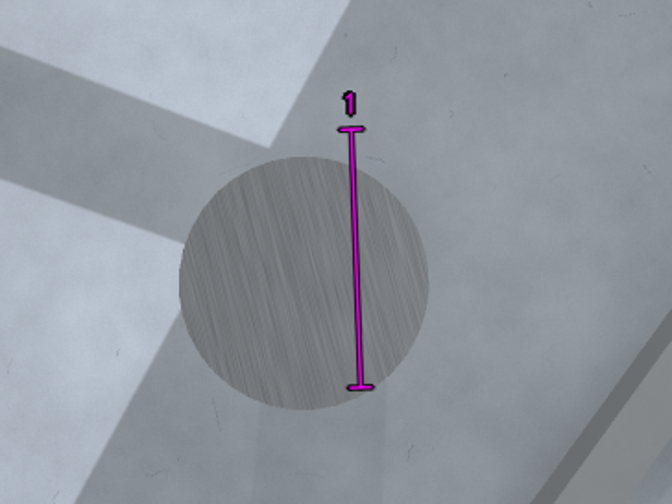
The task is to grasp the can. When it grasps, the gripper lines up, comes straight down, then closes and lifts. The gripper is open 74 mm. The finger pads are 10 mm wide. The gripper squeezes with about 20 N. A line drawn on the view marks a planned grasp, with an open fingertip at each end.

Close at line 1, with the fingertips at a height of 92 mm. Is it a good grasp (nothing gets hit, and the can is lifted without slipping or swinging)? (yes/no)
yes
